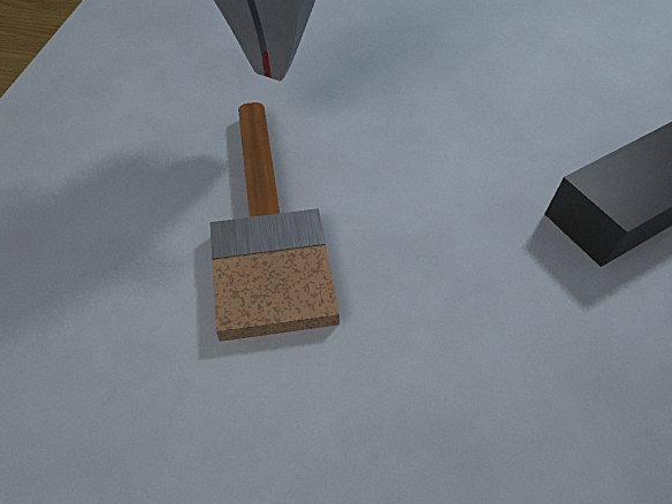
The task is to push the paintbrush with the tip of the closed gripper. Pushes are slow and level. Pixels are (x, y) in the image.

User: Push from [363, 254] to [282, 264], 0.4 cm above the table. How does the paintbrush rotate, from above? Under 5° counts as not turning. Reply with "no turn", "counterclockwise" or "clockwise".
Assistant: clockwise
